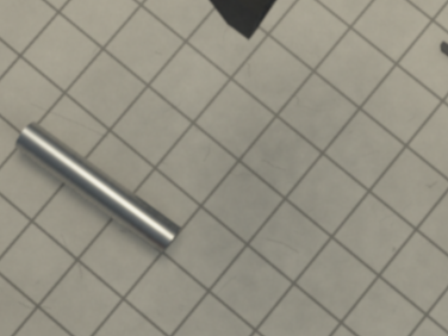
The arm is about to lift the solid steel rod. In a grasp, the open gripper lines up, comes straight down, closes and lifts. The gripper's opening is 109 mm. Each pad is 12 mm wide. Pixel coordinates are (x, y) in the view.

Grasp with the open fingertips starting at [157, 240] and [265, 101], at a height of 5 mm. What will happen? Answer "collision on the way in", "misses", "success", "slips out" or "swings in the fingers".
collision on the way in
